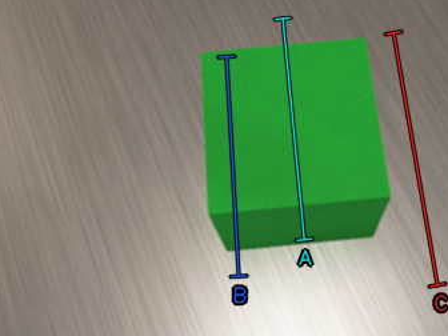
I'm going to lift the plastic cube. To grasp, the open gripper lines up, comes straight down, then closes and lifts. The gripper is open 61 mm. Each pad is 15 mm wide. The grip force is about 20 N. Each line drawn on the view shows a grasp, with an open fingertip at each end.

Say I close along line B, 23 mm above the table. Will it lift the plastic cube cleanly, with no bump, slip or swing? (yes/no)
yes
